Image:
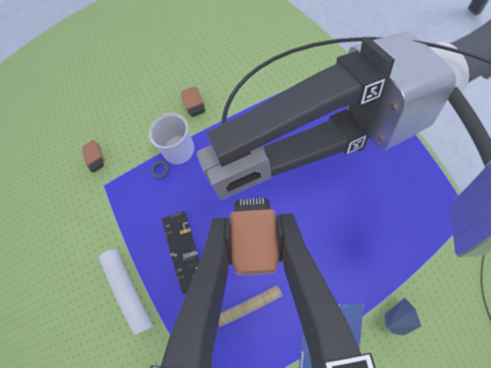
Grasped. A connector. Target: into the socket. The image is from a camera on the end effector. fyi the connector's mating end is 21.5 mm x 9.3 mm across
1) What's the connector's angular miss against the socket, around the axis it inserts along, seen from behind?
6 degrees clockwise

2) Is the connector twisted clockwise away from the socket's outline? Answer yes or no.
Yes

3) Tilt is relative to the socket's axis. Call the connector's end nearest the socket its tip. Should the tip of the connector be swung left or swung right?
It should be swung left.

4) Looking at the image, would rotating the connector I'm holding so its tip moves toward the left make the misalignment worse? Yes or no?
No

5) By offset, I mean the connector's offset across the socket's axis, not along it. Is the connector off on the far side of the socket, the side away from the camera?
Yes

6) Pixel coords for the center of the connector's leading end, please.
(251, 201)

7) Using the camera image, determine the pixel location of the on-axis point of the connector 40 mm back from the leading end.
(255, 267)

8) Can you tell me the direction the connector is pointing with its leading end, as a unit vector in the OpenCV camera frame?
[-0.04, -0.87, 0.49]

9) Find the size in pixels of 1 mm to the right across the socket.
1.7

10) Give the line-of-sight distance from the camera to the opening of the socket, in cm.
16.2 cm

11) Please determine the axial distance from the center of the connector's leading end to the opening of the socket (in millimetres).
9.8 mm

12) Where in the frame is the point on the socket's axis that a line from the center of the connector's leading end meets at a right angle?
(250, 194)

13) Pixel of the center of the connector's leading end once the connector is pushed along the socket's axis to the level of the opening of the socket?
(245, 188)
